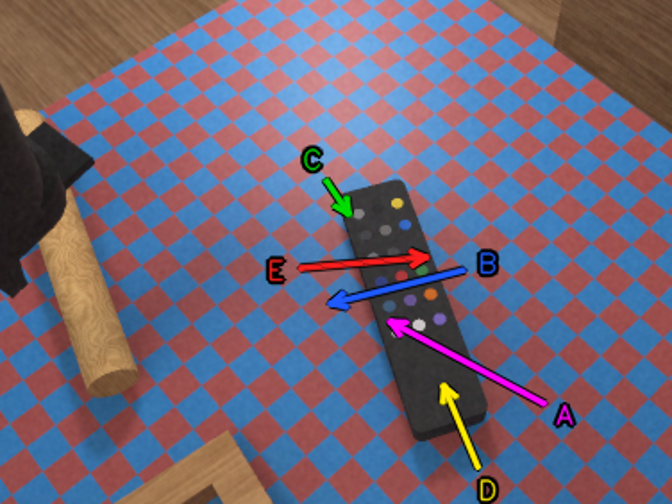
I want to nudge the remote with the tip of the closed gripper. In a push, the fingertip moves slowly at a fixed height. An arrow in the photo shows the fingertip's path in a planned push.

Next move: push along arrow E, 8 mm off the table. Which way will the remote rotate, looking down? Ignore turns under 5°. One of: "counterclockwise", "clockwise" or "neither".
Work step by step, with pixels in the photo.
The push goes from (301, 268) to (425, 257).
In the photo, it goes mostly right.
The center of mass is at (408, 300).
The push's line passes above the center of mass.
Pushing right, above the center of mass, turns it clockwise.
Answer: clockwise
